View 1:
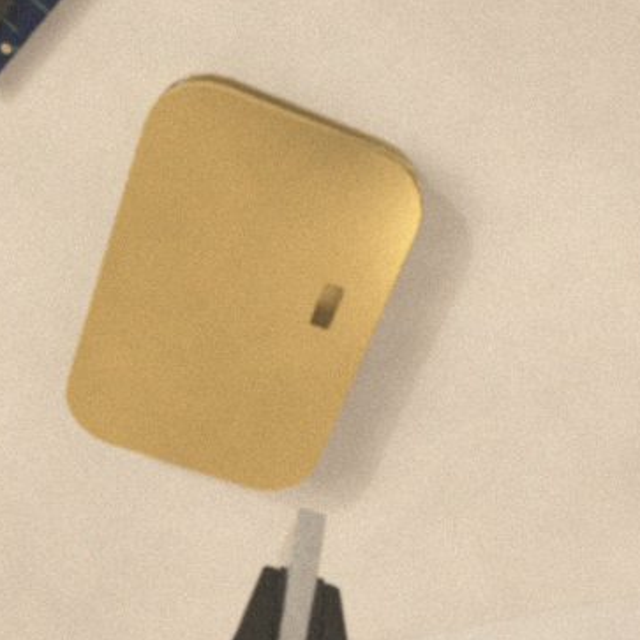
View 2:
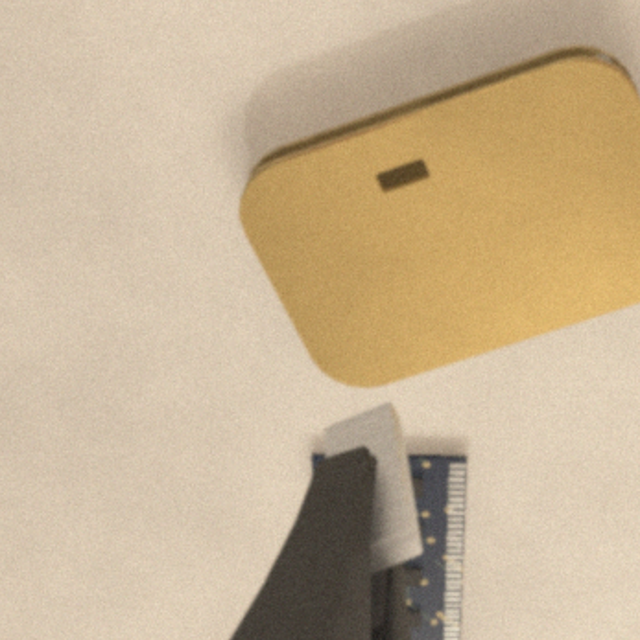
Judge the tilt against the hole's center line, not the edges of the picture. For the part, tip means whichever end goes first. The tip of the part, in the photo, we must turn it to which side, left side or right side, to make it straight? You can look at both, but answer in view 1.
left
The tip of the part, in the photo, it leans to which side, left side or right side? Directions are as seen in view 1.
right
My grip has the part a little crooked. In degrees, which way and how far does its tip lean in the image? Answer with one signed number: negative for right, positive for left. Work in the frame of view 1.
-2°
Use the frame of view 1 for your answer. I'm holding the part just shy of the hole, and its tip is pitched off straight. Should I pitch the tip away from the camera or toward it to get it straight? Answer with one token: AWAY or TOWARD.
AWAY
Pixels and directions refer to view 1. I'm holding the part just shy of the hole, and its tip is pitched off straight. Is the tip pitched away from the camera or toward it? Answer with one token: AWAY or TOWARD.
TOWARD
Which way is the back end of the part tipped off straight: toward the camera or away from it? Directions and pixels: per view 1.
The back end is tipped away from the camera.
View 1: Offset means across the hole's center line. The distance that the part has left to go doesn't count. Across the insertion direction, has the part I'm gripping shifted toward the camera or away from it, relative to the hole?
It has shifted toward the camera.
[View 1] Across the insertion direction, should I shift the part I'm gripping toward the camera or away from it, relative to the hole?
I should shift it away from the camera.
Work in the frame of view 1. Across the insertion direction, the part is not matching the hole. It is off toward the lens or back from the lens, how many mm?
Toward the lens, 2 mm.
